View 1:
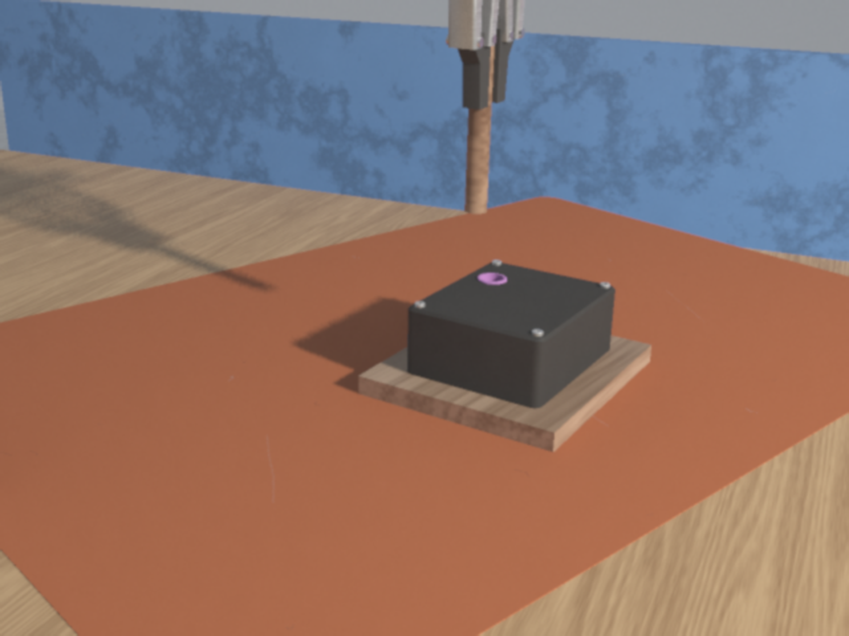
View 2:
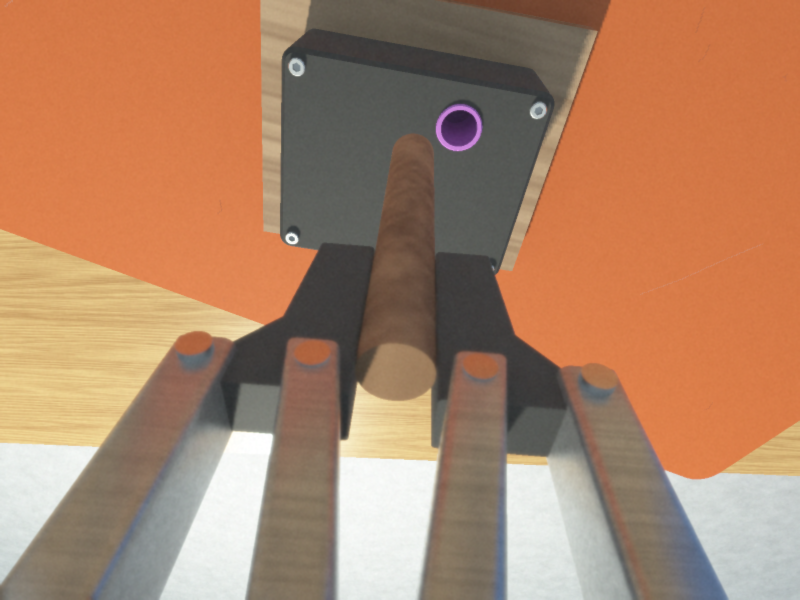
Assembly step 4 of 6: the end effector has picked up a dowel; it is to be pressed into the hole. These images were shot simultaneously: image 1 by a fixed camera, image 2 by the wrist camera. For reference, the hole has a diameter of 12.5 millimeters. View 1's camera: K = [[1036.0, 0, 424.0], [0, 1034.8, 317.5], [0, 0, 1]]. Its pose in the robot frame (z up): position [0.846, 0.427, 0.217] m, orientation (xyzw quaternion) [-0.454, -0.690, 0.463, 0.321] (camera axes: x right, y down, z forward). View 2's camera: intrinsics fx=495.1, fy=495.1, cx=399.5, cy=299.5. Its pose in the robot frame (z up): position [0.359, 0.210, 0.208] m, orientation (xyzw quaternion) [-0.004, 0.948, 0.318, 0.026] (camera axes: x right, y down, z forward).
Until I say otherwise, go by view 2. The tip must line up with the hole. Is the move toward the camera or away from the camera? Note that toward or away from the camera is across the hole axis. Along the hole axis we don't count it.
Away

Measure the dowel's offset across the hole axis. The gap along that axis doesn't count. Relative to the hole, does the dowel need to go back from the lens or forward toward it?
Back from the lens, 6.8 mm.

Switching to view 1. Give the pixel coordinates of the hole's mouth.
(492, 277)

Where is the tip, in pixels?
(475, 210)

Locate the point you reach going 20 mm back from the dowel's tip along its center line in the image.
(477, 172)

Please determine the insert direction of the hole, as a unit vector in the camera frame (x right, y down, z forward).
[-0.02, 0.93, 0.37]

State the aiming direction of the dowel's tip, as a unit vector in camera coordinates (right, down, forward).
[-0.02, 0.93, 0.37]

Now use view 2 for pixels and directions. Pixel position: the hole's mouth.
(459, 128)

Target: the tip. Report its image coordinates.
(413, 154)

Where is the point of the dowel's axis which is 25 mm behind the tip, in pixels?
(409, 194)

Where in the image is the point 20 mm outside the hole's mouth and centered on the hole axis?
(461, 149)

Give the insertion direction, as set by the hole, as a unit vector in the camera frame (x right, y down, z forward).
[0.05, -0.60, 0.80]

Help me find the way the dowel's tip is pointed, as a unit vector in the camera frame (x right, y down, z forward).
[0.05, -0.60, 0.80]

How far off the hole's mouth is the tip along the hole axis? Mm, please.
39.6 mm

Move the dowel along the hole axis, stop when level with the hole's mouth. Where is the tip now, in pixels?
(416, 110)

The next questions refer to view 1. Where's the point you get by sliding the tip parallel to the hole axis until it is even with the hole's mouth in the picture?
(472, 284)
